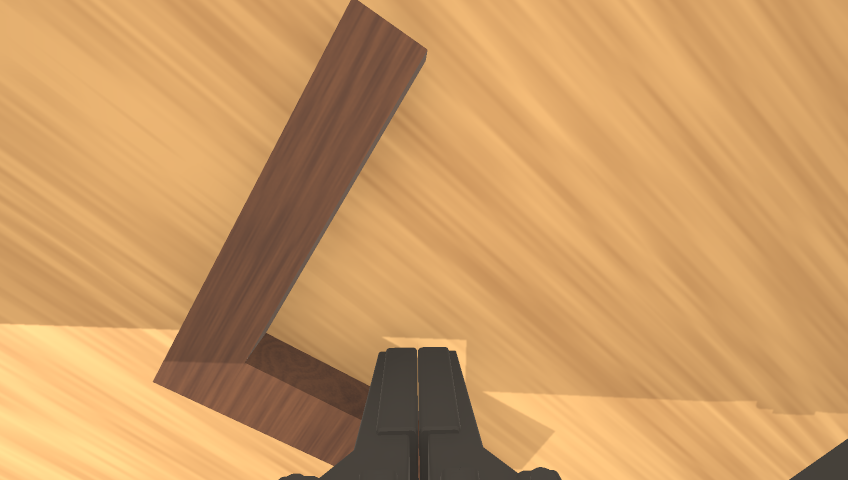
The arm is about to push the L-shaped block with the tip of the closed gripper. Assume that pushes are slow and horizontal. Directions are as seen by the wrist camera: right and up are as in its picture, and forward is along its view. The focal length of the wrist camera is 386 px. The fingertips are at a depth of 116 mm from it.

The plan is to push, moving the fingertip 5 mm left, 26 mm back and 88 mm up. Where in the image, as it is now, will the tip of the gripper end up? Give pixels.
(392, 41)

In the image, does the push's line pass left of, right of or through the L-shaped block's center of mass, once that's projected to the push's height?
Right of it

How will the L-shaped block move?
It slides, and turns counterclockwise by about 15° (seen from above).

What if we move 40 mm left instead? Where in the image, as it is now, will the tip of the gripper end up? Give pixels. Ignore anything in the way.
(283, 380)
